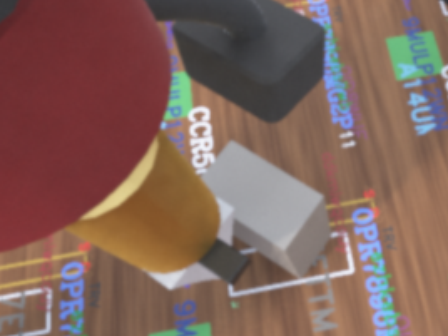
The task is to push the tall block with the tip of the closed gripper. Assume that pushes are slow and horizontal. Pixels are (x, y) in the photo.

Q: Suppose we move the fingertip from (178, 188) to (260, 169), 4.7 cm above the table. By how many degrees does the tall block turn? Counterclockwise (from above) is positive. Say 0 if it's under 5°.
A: -25
